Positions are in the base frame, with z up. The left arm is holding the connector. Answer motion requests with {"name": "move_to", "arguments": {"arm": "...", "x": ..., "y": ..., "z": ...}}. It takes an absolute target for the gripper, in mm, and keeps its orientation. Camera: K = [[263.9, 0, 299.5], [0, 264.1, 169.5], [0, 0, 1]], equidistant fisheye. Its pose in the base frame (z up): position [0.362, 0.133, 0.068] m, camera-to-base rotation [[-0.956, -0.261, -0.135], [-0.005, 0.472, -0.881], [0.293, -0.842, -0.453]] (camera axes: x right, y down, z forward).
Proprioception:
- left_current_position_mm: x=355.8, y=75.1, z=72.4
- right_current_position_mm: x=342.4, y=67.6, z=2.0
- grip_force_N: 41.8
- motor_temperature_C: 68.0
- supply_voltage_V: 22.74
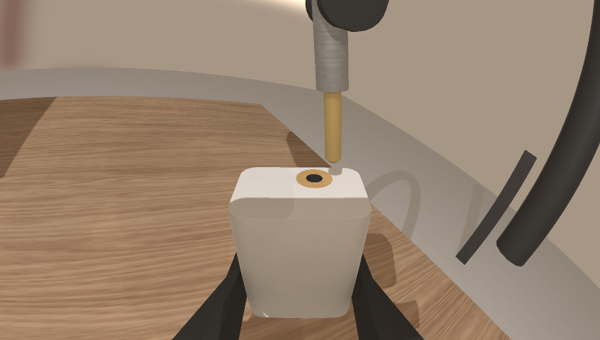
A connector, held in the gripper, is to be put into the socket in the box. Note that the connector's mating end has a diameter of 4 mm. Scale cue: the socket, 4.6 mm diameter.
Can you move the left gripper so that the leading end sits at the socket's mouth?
{"name": "move_to", "arguments": {"arm": "left", "x": 357.7, "y": 70.6, "z": 63.7}}
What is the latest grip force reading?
41.8 N
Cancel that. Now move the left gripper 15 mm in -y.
{"name": "move_to", "arguments": {"arm": "left", "x": 355.8, "y": 60.1, "z": 72.4}}
